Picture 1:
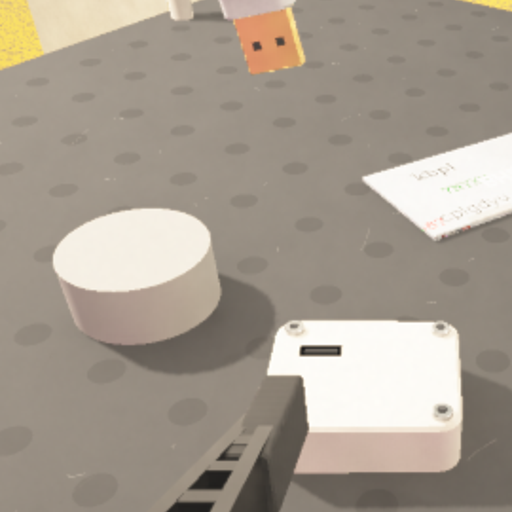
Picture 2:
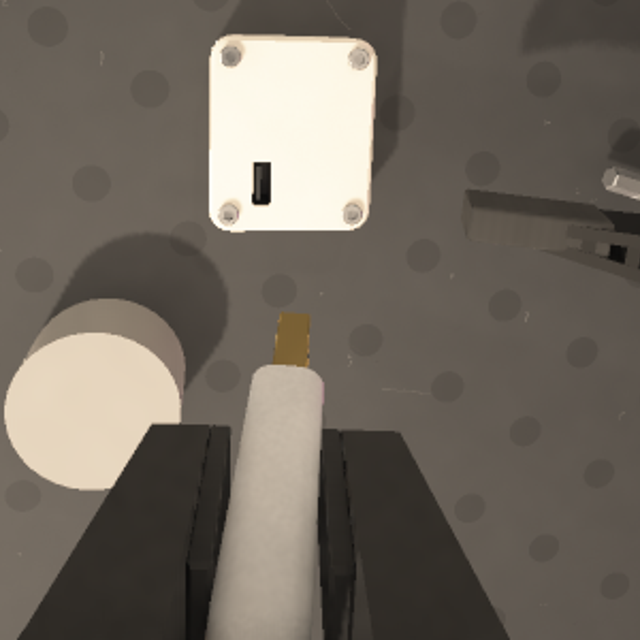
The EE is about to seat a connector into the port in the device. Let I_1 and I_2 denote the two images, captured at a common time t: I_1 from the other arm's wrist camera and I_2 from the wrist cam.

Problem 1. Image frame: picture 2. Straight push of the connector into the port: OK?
Not yet. Swing the connector's back end 13.0° to the right and 10.0° toward the viewer, pivoting on its tip. Move the connector 1 mm to the right and 2 mm toward the viewer. Then guide it straight in.
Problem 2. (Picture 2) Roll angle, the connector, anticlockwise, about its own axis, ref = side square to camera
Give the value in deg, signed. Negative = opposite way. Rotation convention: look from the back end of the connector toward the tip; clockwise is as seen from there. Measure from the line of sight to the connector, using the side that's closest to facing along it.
+3.1
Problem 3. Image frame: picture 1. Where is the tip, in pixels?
[278, 68]
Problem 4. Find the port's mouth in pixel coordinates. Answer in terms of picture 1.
[320, 350]
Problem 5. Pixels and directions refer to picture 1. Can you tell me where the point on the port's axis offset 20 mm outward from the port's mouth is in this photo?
[314, 297]
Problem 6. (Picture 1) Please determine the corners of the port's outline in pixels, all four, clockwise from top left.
[300, 344], [343, 344], [341, 356], [297, 356]
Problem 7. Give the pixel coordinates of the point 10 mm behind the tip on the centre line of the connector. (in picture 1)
[264, 21]
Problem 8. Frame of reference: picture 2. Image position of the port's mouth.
[261, 183]
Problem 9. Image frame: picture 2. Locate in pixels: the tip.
[293, 344]
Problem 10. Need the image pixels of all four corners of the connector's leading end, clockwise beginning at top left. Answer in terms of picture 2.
[280, 310], [310, 313], [307, 376], [277, 374]
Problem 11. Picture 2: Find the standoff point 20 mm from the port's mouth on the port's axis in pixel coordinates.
[266, 204]
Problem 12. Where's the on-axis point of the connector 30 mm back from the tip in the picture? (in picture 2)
[271, 540]
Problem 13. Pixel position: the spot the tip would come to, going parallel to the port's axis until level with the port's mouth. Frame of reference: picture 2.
[260, 192]
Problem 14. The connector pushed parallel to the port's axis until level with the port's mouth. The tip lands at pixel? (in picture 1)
[312, 350]
